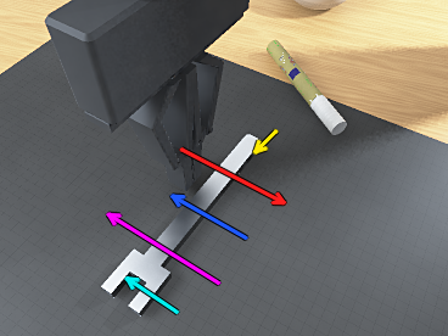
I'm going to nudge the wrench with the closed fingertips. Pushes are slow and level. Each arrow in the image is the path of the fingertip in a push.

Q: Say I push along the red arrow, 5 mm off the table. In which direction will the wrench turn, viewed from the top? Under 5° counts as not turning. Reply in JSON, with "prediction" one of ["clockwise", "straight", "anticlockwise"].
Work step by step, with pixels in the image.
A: The push goes from [181, 149] to [283, 202].
In the image, it goes mostly right.
The center of mass is at [190, 217].
The push's line passes above the center of mass.
Pushing right, above the center of mass, turns it clockwise.
Answer: {"prediction": "clockwise"}
